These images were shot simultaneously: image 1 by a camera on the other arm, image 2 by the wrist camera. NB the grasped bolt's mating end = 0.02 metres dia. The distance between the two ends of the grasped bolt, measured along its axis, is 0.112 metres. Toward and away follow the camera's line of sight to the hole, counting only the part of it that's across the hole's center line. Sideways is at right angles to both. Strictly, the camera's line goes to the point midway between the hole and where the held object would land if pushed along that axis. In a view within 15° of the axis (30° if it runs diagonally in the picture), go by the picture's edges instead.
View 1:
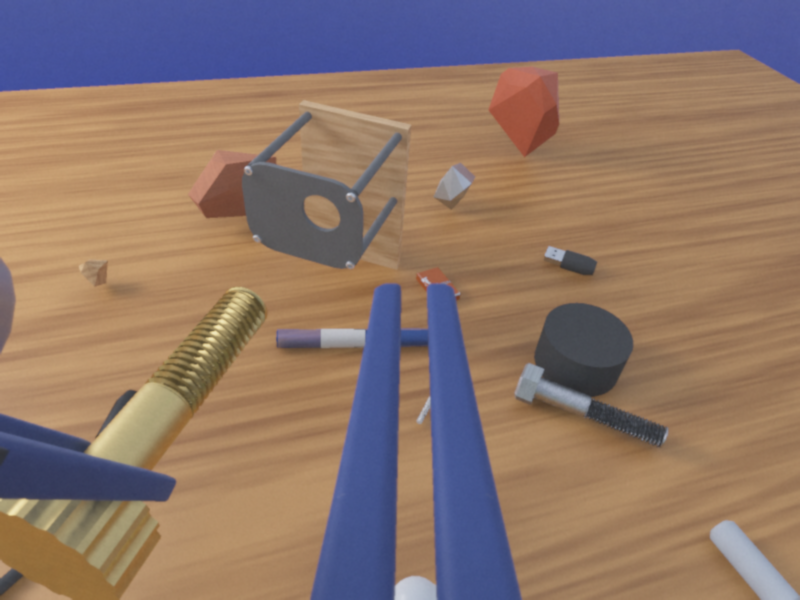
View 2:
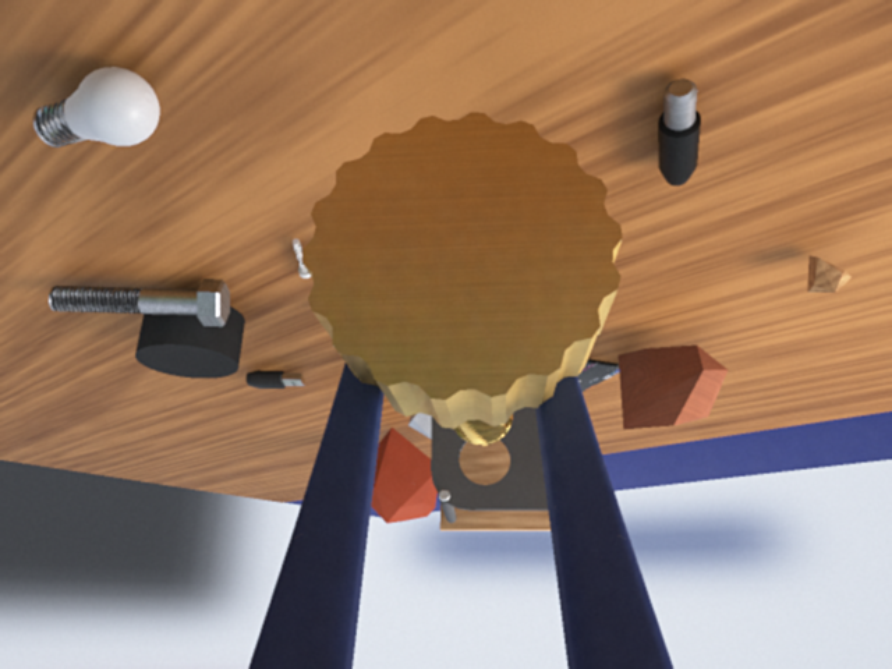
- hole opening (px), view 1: [320, 213]
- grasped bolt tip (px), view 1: [247, 305]
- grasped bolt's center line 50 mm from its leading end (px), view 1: [175, 392]
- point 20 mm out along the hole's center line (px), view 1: [302, 236]
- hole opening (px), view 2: [484, 458]
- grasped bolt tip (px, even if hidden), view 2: [481, 413]
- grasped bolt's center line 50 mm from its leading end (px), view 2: [475, 366]
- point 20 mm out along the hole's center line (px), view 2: [484, 447]
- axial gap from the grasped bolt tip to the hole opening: 72.9 mm
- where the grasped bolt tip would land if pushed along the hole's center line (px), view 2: [481, 463]
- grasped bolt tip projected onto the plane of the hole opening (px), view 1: [322, 211]
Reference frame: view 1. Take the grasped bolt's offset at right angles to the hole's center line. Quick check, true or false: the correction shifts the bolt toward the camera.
False
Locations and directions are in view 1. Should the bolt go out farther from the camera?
Yes
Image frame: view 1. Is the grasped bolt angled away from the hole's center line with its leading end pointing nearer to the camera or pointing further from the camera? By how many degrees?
further, 3°
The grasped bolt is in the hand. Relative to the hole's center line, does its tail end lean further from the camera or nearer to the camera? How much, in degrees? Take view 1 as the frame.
nearer, 3°
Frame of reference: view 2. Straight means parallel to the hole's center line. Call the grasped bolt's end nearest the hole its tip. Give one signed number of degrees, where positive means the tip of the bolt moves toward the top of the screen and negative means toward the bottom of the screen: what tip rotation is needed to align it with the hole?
-3
